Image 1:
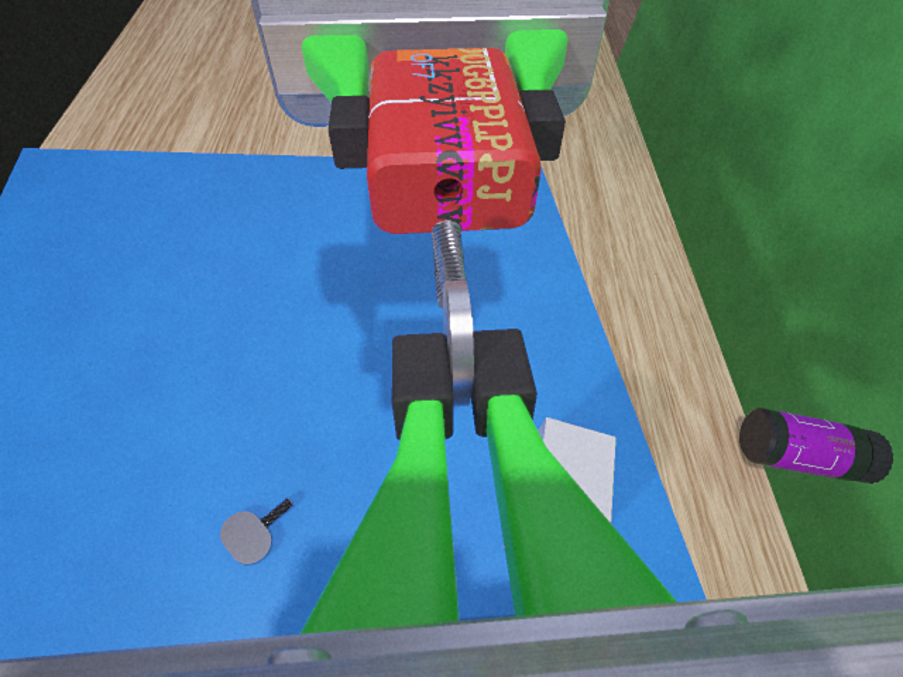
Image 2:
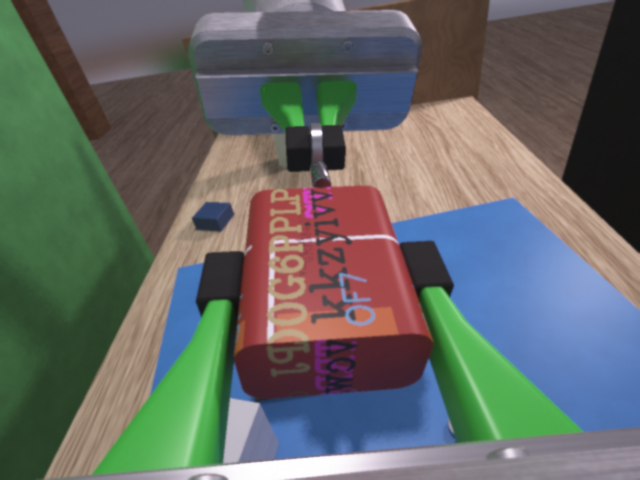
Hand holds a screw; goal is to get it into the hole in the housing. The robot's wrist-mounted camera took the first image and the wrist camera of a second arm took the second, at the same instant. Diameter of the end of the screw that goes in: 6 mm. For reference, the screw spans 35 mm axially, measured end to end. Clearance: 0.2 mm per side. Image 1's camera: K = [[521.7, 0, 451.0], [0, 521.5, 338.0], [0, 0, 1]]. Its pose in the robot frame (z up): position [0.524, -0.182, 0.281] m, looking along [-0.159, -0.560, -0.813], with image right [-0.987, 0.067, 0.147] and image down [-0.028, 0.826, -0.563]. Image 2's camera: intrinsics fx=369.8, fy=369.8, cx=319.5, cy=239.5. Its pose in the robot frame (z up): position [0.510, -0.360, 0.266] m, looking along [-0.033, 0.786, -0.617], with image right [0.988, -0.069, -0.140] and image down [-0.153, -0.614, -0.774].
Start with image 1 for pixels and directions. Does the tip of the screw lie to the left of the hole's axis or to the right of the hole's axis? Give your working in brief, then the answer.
Tip at (446, 229), hole at (448, 191)
Gap along the axis ≈ 12.0 mm
Pushed straight in, it lands at (442, 192)
Its miss has a component of 6.5 px left
Scale that way ≈ 4.66 px/mm
Offset = 6.5 / 4.66 = 1.4 mm
=> Left

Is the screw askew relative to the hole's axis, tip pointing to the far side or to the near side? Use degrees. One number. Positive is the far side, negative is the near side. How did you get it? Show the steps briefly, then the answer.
Tip at (446, 229)
30 mm back along its center line: (458, 367)
If it were straight, that would be at (459, 348)
The difference has a component of 22.2 px to the far side
At about 3.45 px/mm, that's 22.2 / 3.45 = 6.4 mm
Its rear end leans asin(6.4 / 30) = 12° that way, so its tip points to the near side
=> -12
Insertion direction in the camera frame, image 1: [-0.08, -0.78, 0.62]
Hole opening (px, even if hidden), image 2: (321, 208)
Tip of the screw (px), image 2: (322, 186)
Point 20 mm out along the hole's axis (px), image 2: (316, 171)
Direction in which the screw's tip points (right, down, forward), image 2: [0.08, 0.49, -0.87]
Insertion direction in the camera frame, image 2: [0.08, 0.67, -0.74]
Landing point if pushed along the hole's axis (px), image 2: (325, 209)

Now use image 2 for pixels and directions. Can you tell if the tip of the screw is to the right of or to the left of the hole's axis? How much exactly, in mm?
1.3 mm right
